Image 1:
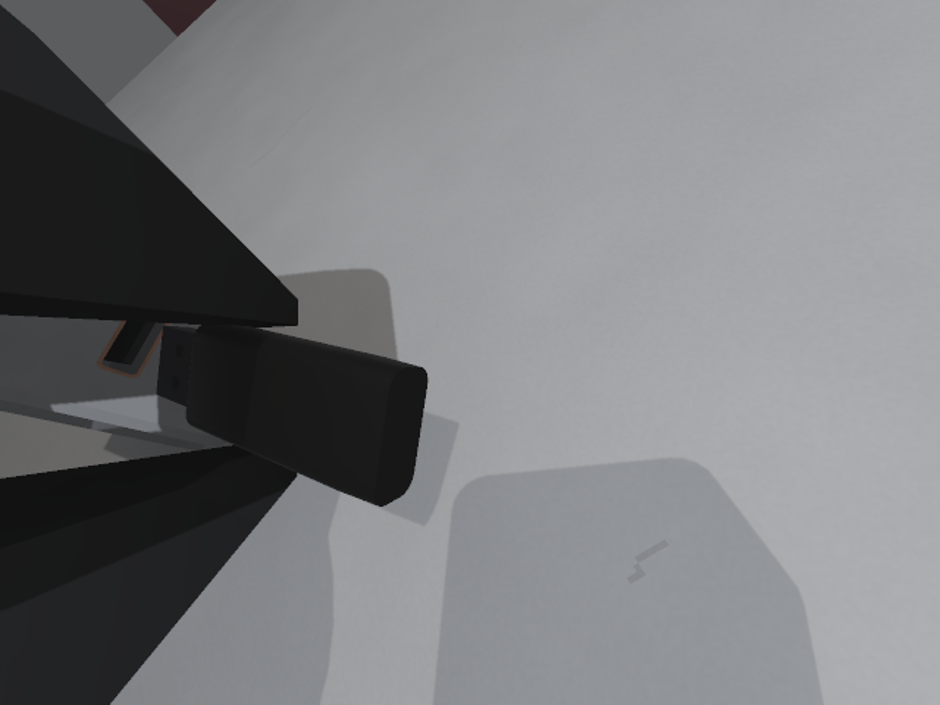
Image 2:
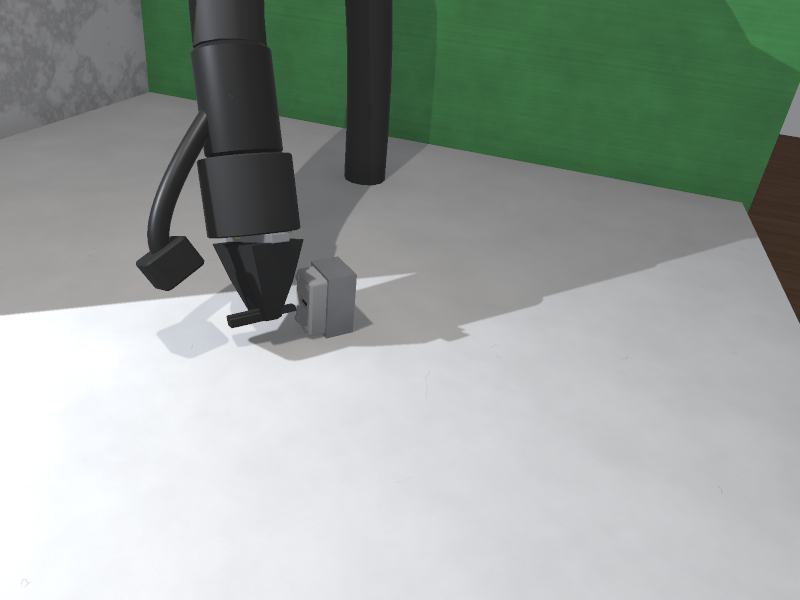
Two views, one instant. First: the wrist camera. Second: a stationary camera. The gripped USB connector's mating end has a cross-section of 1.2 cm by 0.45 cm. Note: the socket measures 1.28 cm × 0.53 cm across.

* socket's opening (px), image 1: x=137, y=336
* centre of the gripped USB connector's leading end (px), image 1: x=173, y=360
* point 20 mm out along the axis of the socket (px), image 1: x=200, y=342
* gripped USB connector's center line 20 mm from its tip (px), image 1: x=246, y=384
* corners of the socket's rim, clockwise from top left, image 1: x=140, y=297, x=171, y=312, x=135, y=376, x=99, y=364
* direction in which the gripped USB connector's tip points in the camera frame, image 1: [-0.88, -0.17, 0.43]
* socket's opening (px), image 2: x=303, y=302
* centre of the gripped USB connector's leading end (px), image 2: x=294, y=306
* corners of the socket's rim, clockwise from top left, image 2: x=300, y=295, x=307, y=303, x=306, y=309, x=300, y=301
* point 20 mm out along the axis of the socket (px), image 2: x=278, y=307
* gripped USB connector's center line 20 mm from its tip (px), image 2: x=268, y=312
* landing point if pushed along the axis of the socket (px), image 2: x=302, y=305
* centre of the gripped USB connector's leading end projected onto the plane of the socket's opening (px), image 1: x=154, y=357
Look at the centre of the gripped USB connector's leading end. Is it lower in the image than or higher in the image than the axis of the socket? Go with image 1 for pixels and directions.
lower
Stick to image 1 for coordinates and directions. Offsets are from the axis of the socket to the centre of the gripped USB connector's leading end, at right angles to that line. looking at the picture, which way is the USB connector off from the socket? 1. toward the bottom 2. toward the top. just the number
1
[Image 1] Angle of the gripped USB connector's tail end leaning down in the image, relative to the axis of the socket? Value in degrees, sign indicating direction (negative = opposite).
6
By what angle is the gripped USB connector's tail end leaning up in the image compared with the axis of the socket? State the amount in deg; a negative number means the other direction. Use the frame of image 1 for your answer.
-6
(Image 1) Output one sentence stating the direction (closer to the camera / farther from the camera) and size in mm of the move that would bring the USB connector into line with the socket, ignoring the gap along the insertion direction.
Move it 3.1 mm closer to the camera.
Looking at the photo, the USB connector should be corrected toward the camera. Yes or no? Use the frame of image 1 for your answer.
Yes
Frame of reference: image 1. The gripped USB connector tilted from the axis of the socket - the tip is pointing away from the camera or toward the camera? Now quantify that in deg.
toward, 3 degrees
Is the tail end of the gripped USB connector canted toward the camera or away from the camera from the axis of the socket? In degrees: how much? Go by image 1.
away, 3 degrees
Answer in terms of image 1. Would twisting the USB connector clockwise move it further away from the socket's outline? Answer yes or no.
No
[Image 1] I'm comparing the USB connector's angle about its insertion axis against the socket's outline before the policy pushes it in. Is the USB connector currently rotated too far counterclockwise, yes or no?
Yes.
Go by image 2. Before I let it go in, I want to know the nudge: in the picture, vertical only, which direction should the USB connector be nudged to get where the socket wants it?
Up
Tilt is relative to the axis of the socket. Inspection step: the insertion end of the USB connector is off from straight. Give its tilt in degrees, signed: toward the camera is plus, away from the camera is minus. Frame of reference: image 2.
7°
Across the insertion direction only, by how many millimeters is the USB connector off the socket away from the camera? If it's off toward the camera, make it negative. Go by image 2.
+4.1 mm
